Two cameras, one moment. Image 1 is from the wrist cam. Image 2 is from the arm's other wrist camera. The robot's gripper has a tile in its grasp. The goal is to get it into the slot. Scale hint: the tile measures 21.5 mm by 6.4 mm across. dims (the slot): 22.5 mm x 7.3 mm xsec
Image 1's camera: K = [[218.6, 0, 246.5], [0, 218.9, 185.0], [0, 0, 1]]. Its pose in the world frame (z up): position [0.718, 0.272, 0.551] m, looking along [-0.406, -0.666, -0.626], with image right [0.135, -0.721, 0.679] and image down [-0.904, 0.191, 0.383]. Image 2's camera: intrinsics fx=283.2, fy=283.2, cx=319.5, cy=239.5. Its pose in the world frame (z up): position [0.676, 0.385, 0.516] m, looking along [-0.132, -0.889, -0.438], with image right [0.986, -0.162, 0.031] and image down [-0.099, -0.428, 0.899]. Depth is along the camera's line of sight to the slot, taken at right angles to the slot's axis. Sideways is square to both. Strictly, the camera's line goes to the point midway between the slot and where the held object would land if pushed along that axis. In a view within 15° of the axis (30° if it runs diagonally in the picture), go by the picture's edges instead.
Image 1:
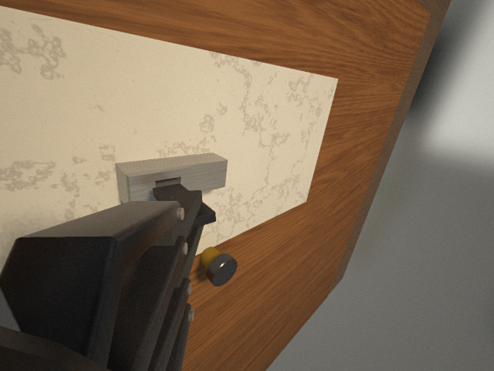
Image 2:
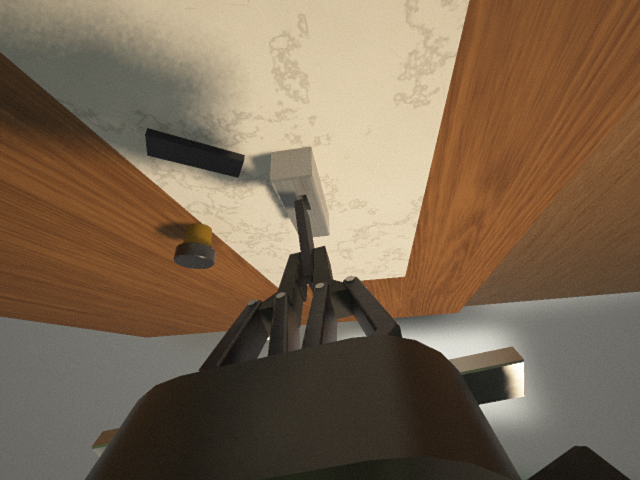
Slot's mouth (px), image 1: [168, 182]
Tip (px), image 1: [166, 189]
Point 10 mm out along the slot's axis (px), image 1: [174, 187]
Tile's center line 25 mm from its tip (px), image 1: [176, 199]
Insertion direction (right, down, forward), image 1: [-0.68, -0.38, 0.63]
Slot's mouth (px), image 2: [304, 202]
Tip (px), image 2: [301, 208]
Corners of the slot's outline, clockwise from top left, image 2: [296, 195], [306, 194], [311, 209], [303, 210]
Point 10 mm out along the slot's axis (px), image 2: [304, 213]
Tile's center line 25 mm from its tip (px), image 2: [305, 234]
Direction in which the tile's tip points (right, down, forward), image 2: [-0.15, -0.80, 0.59]
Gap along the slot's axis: 9.2 mm
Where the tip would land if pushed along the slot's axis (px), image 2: [301, 199]
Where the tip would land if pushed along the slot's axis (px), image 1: [161, 184]

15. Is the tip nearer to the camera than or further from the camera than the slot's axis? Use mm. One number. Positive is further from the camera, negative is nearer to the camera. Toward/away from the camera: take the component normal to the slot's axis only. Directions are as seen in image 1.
-3.1

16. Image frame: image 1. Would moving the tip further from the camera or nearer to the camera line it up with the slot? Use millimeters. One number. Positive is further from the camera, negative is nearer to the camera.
+3.1

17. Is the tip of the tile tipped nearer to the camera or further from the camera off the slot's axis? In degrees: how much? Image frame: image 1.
12° further

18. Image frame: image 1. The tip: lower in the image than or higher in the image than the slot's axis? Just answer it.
Lower

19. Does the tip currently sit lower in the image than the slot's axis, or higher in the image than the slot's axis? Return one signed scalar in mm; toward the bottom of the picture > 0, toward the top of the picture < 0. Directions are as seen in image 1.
+5.0

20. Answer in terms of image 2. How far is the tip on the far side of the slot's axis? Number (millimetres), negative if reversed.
-5.5

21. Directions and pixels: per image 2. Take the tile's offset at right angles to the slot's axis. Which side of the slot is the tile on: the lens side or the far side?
the lens side
